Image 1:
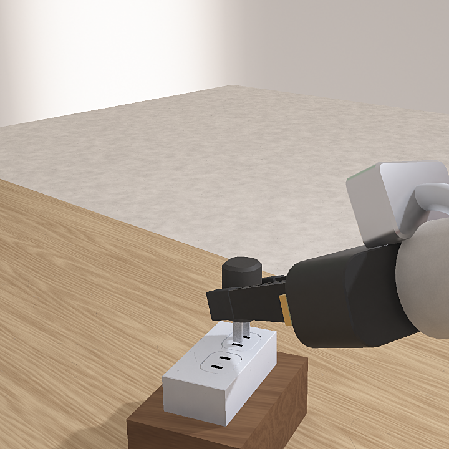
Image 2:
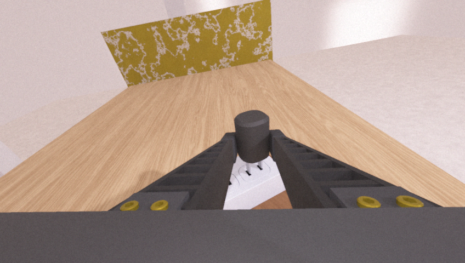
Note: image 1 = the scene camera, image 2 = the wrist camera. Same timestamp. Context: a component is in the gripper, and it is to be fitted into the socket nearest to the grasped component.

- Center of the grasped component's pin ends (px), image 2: (254, 168)
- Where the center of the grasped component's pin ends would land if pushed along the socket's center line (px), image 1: (241, 340)
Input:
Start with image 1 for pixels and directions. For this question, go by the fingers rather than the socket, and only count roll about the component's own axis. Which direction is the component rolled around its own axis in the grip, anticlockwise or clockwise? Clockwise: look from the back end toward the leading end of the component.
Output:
Anticlockwise
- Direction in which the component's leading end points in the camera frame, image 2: [0.11, 0.85, 0.51]
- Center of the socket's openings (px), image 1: (241, 340)
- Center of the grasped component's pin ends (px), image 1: (241, 338)
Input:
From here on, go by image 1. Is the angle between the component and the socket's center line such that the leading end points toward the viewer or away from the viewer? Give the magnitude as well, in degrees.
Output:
3.1 degrees toward
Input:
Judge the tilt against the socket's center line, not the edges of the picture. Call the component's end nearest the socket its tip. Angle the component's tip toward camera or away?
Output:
away
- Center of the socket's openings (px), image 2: (254, 170)
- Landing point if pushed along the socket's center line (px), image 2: (254, 169)
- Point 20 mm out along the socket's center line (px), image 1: (240, 314)
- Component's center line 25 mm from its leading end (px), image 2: (253, 147)
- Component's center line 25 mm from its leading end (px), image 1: (241, 305)
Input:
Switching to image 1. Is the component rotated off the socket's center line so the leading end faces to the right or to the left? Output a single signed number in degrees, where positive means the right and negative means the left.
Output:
-1.1
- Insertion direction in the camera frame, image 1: [0.02, 0.94, 0.33]
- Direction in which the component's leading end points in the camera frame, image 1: [0.00, 0.96, 0.28]
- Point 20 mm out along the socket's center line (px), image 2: (251, 154)
